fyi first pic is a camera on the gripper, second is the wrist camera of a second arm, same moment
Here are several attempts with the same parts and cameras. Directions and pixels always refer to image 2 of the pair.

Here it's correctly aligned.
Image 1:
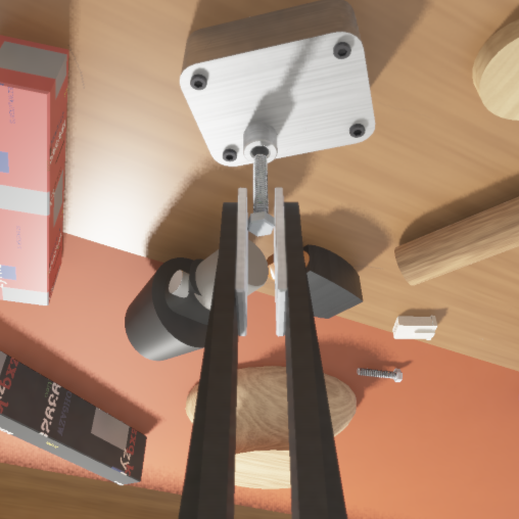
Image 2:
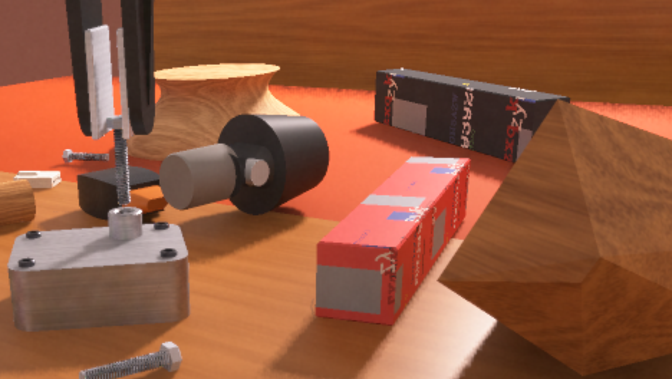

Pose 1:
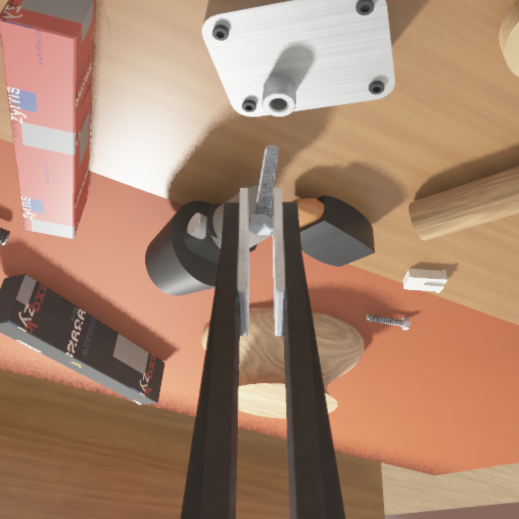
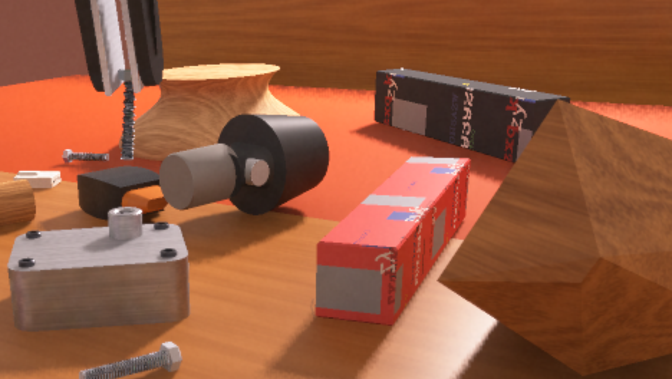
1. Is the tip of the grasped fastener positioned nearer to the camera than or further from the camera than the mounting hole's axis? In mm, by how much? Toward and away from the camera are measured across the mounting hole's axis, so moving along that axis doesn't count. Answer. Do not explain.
2.2 mm further
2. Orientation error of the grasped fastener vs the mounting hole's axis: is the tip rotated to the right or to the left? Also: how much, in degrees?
6° left
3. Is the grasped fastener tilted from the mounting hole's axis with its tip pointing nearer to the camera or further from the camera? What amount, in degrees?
5° nearer
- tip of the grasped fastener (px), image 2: [127, 159]
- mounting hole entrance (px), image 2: [124, 210]
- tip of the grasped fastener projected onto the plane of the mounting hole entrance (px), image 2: [130, 208]

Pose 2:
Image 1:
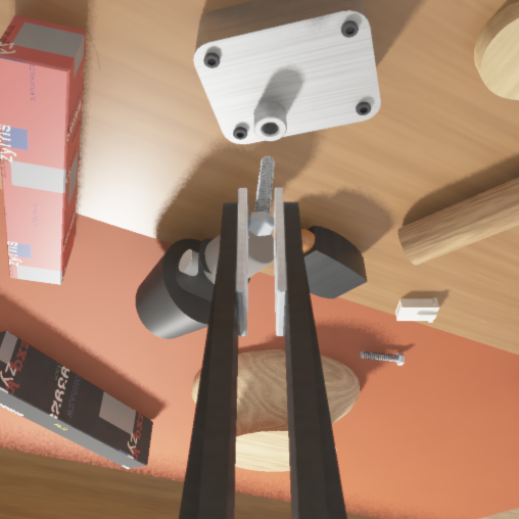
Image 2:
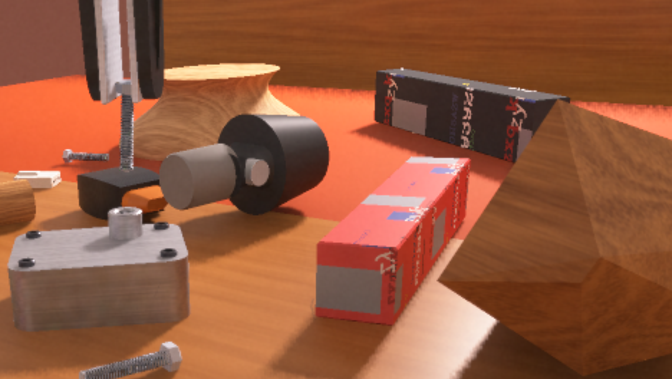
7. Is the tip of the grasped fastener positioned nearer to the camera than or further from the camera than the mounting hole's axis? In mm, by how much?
1.1 mm further
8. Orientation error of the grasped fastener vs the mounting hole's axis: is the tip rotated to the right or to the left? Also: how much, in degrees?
5° left
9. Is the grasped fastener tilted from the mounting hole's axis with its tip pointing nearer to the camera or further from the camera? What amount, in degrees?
3° further
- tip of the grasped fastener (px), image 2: [126, 169]
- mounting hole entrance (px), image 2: [124, 210]
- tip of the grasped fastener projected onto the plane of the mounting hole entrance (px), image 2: [128, 209]
